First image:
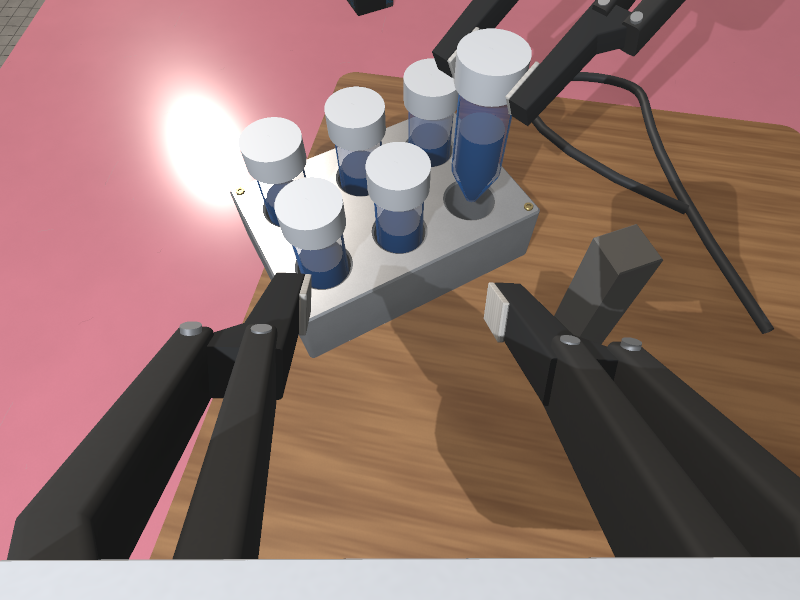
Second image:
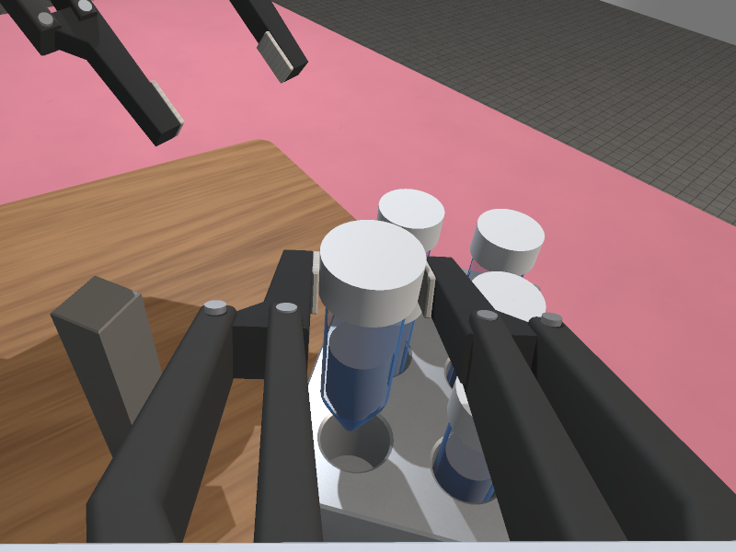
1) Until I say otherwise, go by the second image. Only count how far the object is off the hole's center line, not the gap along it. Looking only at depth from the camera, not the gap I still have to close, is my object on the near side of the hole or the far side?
It's on the far side.
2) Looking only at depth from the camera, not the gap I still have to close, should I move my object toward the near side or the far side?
Toward the near side.
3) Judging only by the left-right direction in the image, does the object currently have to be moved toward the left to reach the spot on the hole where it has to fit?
No
